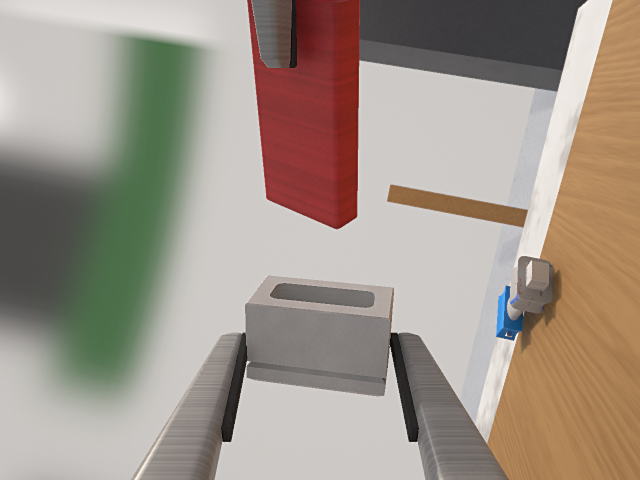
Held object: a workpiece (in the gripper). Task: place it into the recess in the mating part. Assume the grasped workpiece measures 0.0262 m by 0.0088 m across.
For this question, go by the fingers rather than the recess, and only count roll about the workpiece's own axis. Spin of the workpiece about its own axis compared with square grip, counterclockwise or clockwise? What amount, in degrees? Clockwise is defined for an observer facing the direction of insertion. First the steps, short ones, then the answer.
Across its tip, its midline runs from (277, 194) to (347, 223)
Square in the fingers, that would run from (270, 199) to (353, 218)
So it's rolled about 14° clockwise
=> Clockwise, 14 degrees
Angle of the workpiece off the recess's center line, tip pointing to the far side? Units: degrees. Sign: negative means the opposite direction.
+15
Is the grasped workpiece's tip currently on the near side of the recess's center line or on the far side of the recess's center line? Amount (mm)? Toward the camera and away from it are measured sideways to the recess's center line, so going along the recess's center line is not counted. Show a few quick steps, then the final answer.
Tip at (310, 208), recess at (323, 294)
Gap along the axis ≈ 23.2 mm
Pushed straight in, it lands at (308, 289)
Its miss has a component of 5.4 px to the far side
Scale that way ≈ 1.5 px/mm
Offset = 5.4 / 1.5 = 3.6 mm
=> Far side, 3.6 mm
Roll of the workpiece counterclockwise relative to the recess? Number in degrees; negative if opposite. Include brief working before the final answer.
Across its tip, its midline runs from (277, 194) to (347, 223)
Matched to the recess, that would run from (264, 205) to (357, 211)
So it's rolled about 31° clockwise
=> -31
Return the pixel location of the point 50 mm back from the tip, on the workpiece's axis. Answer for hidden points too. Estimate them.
(301, 3)
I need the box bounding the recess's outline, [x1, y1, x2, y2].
[270, 283, 375, 307]
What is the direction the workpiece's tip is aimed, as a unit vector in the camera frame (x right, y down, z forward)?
[0.03, 0.84, 0.55]
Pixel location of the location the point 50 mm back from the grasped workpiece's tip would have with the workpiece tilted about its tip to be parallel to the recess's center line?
(314, 1)
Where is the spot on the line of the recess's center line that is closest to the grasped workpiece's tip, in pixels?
(325, 212)
